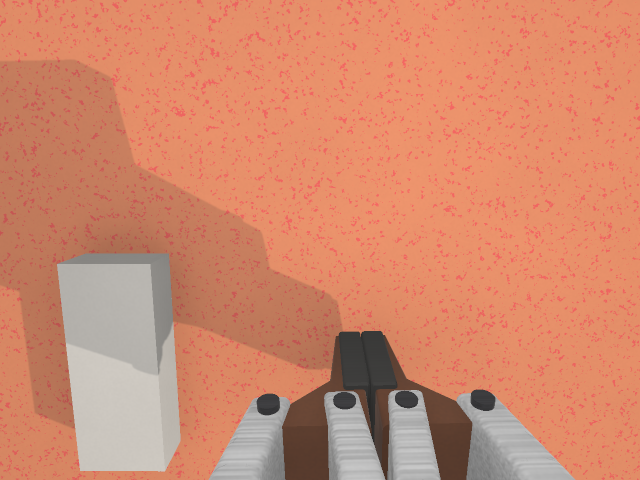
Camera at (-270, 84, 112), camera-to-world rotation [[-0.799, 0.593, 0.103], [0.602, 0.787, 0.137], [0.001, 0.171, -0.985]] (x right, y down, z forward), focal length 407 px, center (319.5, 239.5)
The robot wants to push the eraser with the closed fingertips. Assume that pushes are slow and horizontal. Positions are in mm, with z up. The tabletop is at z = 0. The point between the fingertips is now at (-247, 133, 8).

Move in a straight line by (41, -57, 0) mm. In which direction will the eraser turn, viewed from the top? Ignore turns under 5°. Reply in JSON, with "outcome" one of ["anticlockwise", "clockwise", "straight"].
{"outcome": "anticlockwise"}
